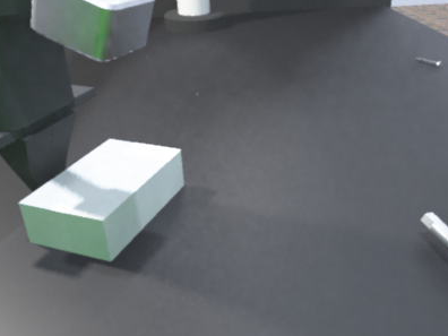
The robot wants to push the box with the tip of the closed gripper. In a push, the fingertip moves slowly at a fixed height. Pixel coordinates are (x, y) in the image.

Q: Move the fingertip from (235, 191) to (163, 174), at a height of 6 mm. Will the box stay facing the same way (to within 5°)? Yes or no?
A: No
